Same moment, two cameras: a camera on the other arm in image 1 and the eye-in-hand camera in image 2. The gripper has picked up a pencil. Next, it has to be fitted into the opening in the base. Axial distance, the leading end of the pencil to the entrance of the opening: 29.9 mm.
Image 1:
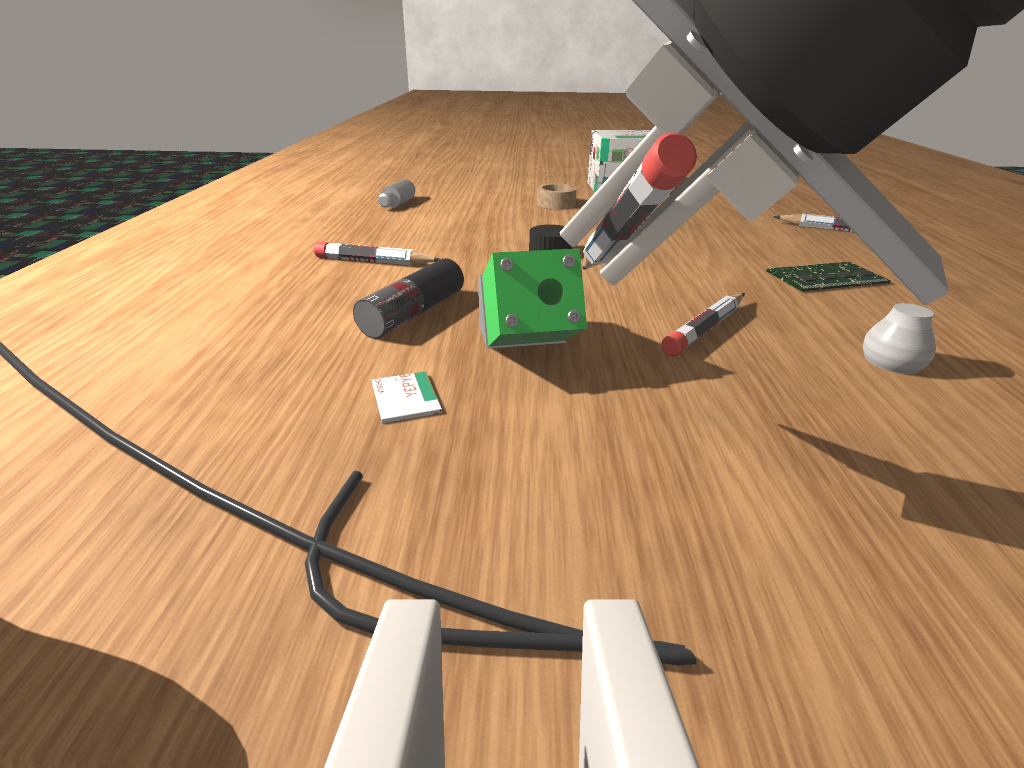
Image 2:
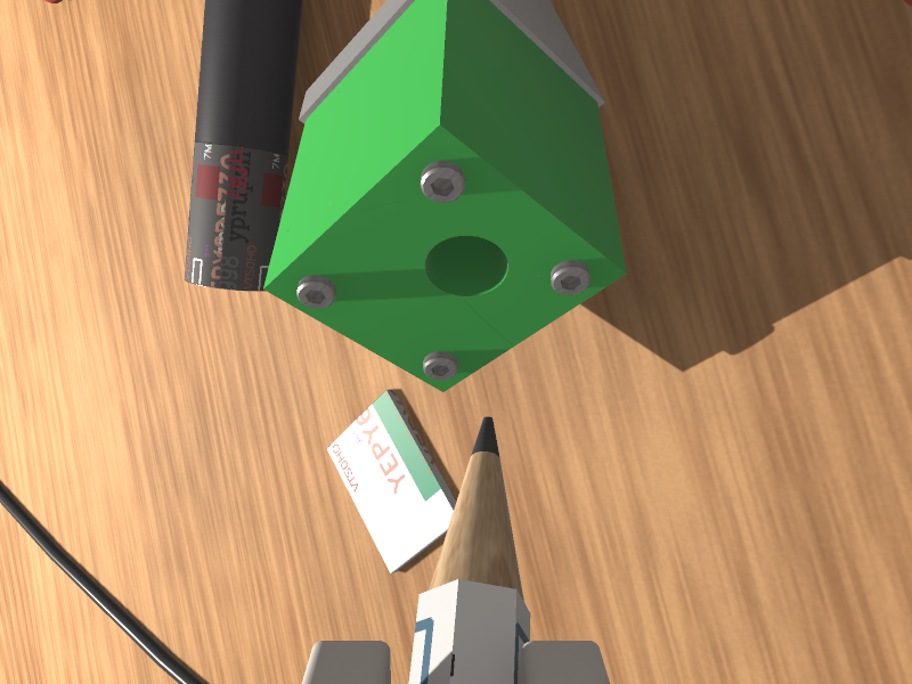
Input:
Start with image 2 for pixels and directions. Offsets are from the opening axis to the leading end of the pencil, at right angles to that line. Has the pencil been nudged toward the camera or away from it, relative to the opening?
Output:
Toward it

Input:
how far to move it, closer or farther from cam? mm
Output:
farther, 6 mm

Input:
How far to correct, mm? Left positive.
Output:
3 mm

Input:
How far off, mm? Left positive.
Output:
-3 mm

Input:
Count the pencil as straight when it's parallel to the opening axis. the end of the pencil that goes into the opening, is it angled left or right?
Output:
right
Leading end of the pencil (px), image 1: (583, 268)
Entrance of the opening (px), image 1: (550, 291)
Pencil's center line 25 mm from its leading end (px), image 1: (601, 246)
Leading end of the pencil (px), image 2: (488, 419)
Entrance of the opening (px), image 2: (466, 267)
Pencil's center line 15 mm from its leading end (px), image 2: (479, 547)
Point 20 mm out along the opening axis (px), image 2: (464, 381)
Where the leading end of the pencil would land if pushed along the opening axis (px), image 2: (486, 234)
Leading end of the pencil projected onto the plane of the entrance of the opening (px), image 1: (564, 285)
